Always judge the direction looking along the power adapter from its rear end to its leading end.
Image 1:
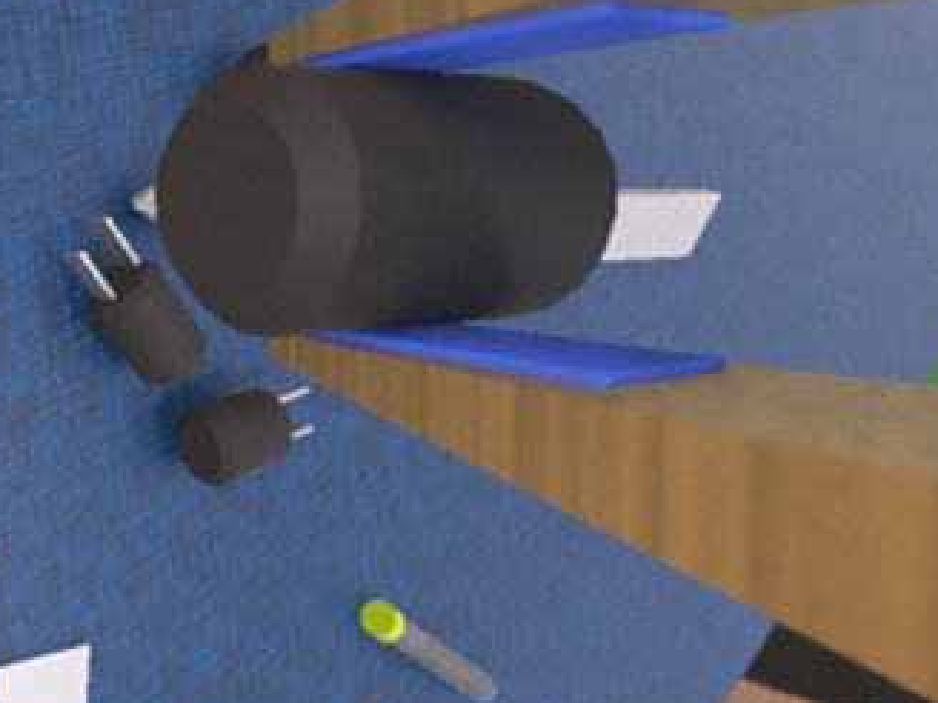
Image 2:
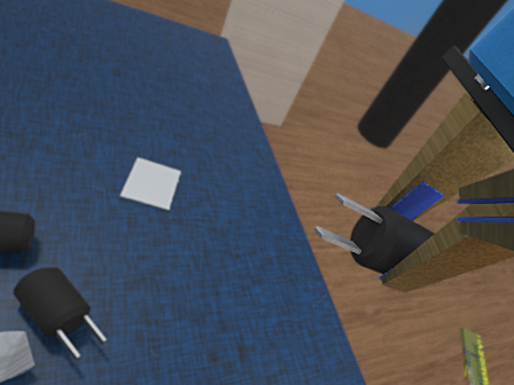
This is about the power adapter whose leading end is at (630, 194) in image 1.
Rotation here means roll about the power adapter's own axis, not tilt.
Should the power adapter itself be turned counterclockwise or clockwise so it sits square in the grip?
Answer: Counterclockwise
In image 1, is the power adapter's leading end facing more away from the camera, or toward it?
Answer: Away
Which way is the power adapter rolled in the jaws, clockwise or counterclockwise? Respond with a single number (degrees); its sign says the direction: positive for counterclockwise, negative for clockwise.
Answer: -24
